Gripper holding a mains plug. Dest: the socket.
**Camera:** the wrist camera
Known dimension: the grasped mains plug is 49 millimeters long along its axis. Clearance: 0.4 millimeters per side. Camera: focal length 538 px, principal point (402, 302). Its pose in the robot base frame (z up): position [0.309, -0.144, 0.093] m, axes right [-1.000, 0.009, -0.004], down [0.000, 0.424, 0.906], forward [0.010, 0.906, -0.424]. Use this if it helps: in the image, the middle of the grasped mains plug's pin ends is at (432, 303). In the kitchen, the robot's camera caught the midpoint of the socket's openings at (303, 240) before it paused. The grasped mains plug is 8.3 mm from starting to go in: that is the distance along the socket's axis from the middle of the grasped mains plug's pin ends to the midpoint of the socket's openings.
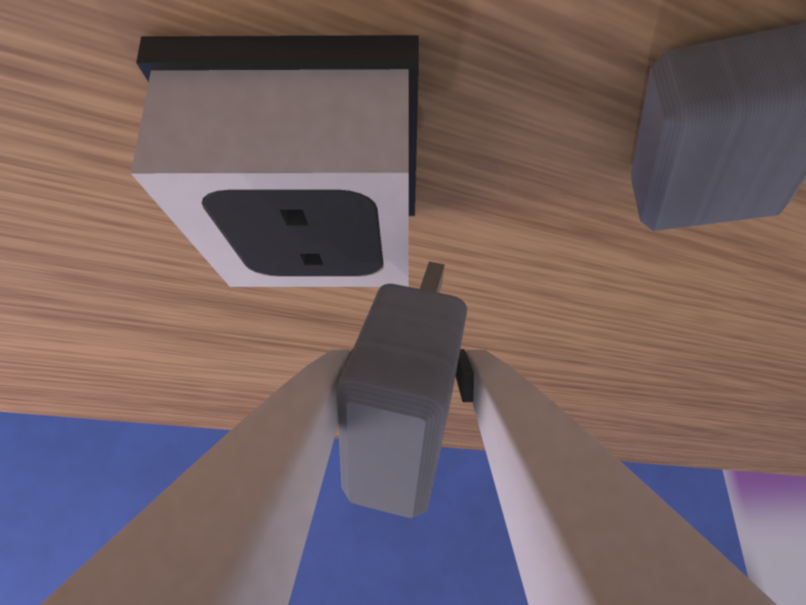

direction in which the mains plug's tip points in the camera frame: [0.24, -0.65, 0.73]
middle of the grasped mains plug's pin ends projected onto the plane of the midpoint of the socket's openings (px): (431, 274)
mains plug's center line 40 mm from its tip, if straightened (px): (434, 462)
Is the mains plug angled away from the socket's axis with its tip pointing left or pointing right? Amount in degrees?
right, 15°
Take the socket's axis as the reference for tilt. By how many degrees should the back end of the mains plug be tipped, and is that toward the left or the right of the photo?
15°, toward the right.
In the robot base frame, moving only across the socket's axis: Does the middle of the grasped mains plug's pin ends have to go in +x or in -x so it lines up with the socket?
+x
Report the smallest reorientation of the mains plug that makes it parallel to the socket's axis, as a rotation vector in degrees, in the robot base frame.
[-29, -14, 1]
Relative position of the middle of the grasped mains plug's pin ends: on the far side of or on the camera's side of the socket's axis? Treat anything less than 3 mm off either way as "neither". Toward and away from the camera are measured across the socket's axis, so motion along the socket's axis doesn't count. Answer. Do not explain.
far side
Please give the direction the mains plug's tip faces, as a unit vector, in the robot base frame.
[-0.23, 0.39, -0.89]
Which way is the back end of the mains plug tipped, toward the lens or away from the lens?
Toward the lens
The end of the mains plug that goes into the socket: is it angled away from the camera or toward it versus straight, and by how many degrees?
Away from the camera, 28°
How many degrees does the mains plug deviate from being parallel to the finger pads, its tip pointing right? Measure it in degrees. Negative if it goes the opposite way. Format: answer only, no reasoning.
13
